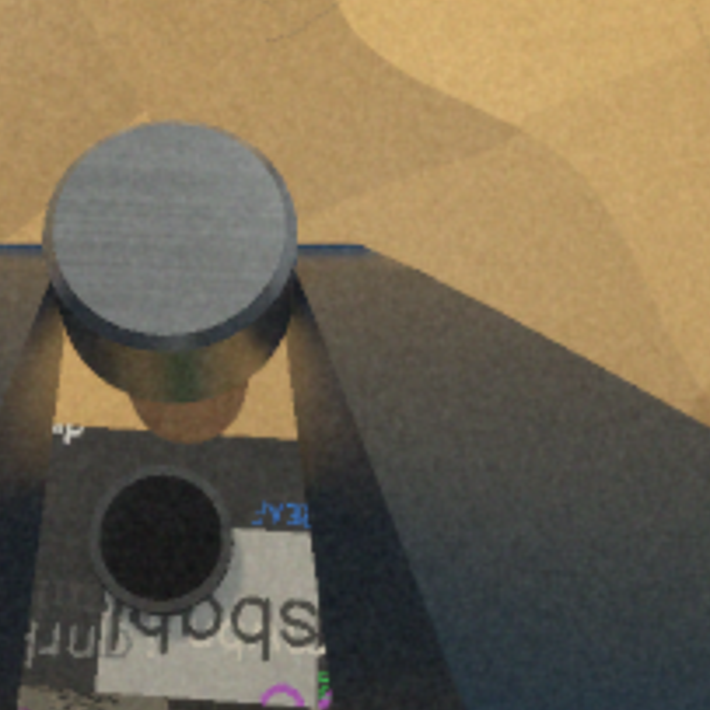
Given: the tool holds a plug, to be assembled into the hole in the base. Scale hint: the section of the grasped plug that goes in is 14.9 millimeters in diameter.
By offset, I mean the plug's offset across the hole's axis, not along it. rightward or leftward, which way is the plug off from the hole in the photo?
rightward

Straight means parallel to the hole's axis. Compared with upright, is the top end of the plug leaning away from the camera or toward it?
toward

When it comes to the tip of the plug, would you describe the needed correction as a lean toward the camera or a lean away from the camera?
Toward

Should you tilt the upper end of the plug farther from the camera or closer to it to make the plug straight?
farther

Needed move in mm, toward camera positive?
2.2 mm

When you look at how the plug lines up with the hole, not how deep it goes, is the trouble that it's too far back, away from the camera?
Yes

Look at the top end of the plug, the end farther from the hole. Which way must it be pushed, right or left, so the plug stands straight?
Right
